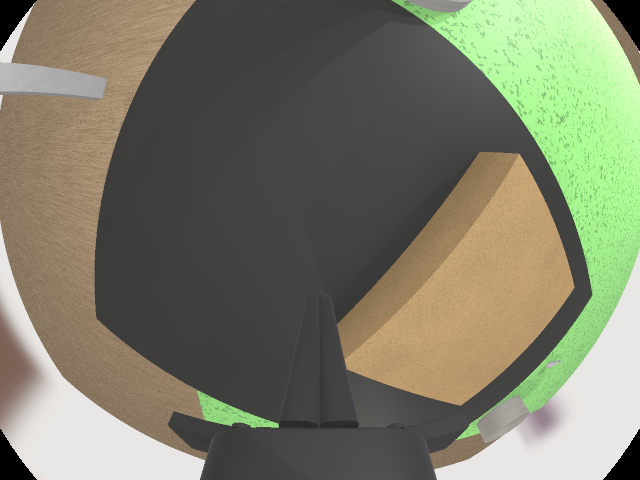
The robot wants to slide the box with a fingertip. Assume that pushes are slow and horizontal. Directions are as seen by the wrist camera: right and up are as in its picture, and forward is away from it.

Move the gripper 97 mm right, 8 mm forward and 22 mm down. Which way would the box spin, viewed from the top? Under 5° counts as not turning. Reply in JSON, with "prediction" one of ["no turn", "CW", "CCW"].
{"prediction": "no turn"}

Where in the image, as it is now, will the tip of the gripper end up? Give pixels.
(457, 317)
